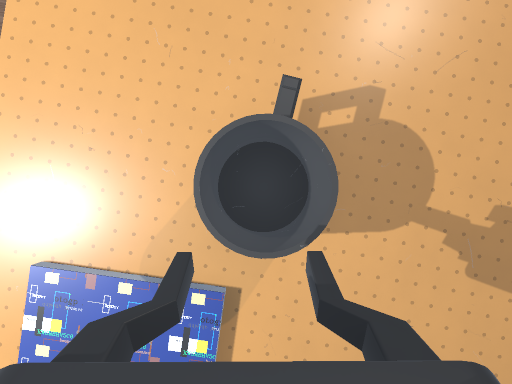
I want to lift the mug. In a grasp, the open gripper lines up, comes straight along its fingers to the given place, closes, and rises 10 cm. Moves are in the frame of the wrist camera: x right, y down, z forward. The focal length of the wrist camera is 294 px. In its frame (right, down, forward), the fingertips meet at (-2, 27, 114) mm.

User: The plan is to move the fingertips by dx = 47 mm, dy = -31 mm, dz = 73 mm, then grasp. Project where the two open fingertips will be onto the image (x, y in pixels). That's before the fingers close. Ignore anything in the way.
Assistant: (291, 185) and (360, 185)

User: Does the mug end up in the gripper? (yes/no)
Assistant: yes

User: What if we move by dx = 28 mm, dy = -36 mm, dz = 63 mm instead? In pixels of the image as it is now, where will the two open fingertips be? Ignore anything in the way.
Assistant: (262, 178) and (335, 177)

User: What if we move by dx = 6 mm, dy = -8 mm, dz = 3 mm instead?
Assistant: (208, 239) and (318, 238)

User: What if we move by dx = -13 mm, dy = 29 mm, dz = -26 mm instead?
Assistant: (131, 377) and (277, 376)
